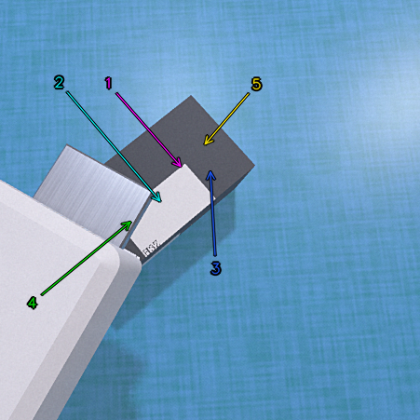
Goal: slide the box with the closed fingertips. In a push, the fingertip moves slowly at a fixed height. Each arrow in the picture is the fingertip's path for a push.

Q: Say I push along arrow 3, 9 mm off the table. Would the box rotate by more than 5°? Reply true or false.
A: true
